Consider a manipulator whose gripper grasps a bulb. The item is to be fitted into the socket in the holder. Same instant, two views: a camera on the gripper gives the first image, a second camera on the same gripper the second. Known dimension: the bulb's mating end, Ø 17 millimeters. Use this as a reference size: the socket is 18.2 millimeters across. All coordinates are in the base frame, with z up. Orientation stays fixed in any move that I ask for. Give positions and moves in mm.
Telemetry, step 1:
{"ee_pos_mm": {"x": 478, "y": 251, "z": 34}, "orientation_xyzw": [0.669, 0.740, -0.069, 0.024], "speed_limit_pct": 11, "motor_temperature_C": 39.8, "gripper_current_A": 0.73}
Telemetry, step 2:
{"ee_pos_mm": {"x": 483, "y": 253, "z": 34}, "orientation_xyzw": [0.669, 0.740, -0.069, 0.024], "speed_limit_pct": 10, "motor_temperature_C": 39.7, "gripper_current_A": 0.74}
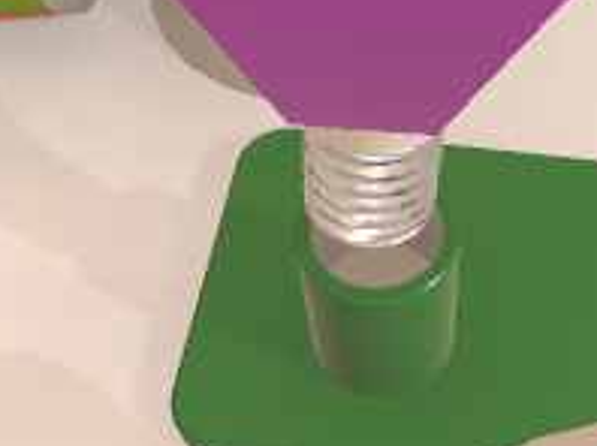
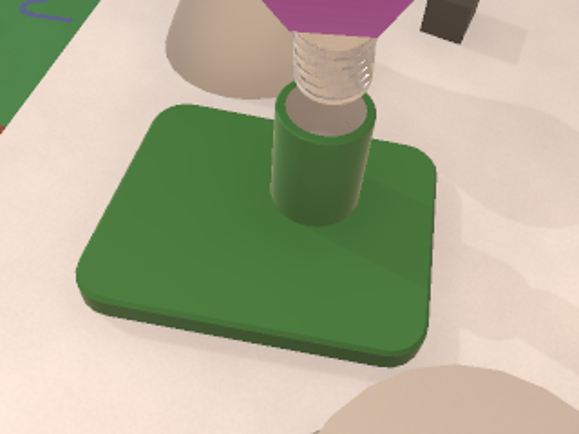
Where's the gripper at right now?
{"x": 483, "y": 253, "z": 34}

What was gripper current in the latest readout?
0.74 A

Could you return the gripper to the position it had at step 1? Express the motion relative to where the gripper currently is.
{"x": -5, "y": -2, "z": 0}

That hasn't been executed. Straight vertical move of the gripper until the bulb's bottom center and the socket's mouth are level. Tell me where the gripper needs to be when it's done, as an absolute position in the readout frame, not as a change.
{"x": 483, "y": 253, "z": 26}
